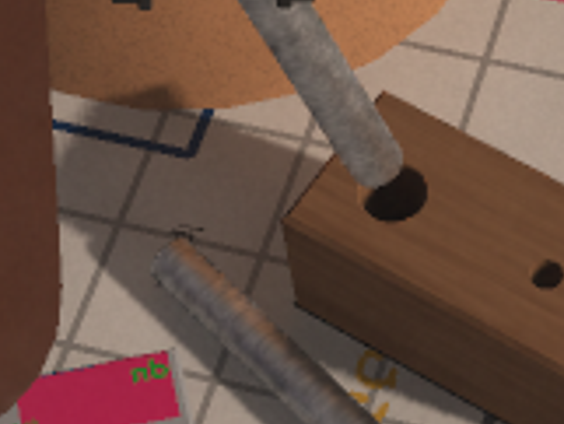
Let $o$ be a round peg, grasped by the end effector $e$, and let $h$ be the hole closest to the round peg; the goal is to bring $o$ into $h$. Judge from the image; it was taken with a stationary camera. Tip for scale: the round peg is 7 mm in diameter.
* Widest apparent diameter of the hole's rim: 67 px
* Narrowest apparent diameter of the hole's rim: 57 px
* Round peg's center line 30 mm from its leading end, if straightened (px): [359, 24]
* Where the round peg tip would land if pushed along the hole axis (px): [384, 215]
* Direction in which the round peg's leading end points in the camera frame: [0.34, 0.50, 0.79]
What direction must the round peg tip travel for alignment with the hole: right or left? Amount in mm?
Right, 1.4 mm
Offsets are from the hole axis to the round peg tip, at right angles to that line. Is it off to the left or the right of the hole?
left
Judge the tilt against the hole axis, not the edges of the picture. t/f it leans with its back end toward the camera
false
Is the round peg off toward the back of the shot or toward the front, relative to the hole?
Toward the front
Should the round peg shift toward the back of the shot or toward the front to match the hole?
Toward the back
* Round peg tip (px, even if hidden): [377, 165]
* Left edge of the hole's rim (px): [359, 196]
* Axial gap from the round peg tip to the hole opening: 12.2 mm
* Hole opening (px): [392, 192]
